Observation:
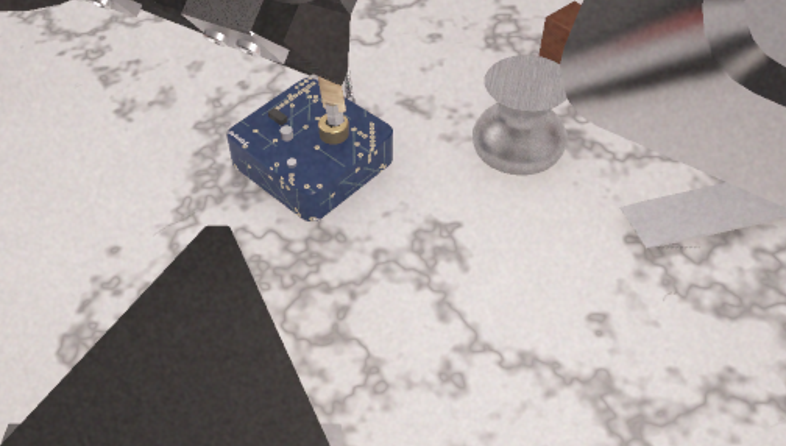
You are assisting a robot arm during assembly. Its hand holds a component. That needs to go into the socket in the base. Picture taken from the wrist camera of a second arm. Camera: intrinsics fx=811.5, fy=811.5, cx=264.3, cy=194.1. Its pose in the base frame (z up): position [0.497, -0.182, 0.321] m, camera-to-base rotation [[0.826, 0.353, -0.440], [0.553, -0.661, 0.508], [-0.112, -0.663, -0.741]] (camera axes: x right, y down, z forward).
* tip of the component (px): [336, 120]
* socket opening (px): [333, 121]
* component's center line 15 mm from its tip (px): [330, 83]
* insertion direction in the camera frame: [0.11, 0.66, 0.74]
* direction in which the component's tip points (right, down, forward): [0.19, 0.72, 0.67]
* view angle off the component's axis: 52°
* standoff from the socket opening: 19.2 mm
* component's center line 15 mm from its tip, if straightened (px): [334, 85]
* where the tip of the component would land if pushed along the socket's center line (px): [339, 161]
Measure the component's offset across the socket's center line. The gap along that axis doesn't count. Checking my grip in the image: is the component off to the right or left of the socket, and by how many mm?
Right, 1.1 mm
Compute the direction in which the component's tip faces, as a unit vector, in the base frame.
[0.11, -0.03, -0.99]
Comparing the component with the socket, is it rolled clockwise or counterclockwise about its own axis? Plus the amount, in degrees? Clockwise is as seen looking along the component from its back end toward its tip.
Unclear from this view: probably between 2° counterclockwise and 34° counterclockwise. A closer look or another angle would help.
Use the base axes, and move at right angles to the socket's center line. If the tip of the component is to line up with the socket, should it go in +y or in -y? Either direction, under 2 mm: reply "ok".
+y
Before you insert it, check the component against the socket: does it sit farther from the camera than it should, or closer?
Closer
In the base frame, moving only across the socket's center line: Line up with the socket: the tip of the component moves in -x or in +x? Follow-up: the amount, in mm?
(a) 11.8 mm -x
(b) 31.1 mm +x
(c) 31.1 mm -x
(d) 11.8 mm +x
a
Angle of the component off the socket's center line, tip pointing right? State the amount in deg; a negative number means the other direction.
5
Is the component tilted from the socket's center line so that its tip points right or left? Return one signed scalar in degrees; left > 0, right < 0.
-5
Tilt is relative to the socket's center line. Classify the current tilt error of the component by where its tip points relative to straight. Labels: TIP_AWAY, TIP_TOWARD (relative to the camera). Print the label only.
TIP_TOWARD
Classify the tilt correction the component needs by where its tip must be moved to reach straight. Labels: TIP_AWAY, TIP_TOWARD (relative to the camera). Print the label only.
TIP_AWAY
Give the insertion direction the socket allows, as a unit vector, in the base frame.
[0.00, 0.00, -1.00]
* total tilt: 7°
